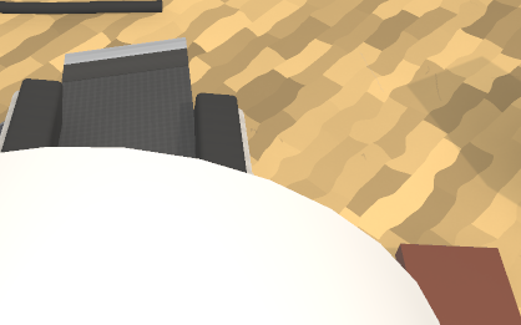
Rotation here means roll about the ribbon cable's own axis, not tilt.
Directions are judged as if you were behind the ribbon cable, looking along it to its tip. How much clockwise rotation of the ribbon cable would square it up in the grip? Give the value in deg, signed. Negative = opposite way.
+13
